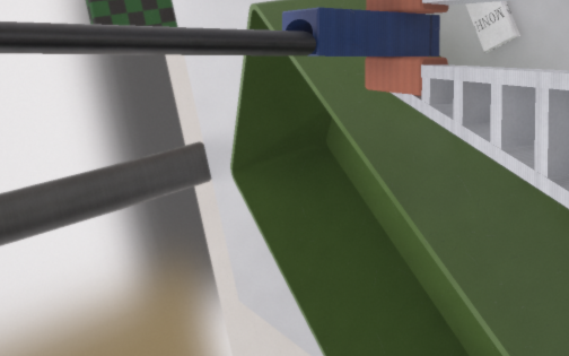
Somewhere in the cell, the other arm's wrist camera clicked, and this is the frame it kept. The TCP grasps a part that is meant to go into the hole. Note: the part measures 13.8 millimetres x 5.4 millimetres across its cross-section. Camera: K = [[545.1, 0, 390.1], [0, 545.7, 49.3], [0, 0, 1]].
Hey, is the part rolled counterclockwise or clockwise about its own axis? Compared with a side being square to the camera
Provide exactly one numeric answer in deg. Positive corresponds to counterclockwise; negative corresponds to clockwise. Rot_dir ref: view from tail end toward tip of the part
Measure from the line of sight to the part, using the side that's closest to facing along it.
-1
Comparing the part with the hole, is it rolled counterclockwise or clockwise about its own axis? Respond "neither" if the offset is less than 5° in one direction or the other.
neither
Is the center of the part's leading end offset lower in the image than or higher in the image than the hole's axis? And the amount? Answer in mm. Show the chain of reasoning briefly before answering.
Tip at (303, 43), hole at (298, 32)
Gap along the axis ≈ 0.6 mm
Pushed straight in, it lands at (305, 43)
Its miss has a component of 11.2 px toward the bottom of the picture
Scale that way ≈ 4.5 px/mm
Offset = 11.2 / 4.5 = 2.5 mm
Answer: 2.5 mm lower
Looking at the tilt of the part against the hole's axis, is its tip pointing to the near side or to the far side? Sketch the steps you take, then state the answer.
If it were straight, the part would be seen about 64° from end-on
It's seen about 68° from end-on
Its tail end leans 68 - 64 = 4° to the far side, so its tip points to the near side
Answer: Near side
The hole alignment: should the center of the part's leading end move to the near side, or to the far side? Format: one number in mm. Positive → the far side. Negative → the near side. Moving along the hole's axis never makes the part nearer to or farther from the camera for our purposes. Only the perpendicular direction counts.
3.8
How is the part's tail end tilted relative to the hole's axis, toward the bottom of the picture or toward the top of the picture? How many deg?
0°
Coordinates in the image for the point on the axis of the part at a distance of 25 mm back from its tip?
(183, 41)
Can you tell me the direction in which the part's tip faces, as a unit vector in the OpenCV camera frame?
[0.85, 0.01, 0.52]
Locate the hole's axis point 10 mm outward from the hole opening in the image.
(255, 31)
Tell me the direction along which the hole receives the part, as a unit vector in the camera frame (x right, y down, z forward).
[0.82, 0.01, 0.57]
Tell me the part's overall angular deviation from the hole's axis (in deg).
3
